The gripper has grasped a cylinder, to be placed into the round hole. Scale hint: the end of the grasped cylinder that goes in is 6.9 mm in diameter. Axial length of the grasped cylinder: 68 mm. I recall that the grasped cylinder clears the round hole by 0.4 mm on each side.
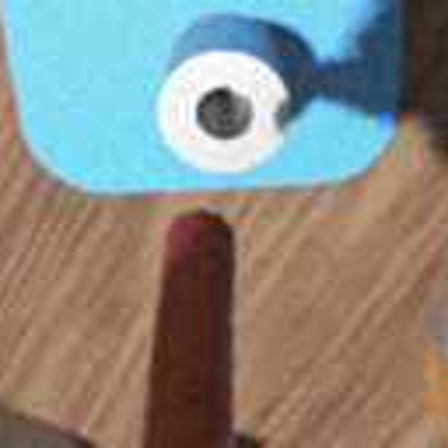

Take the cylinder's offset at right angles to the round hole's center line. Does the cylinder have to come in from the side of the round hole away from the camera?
No

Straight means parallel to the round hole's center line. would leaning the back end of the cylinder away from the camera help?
no

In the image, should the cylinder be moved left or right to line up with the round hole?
Right
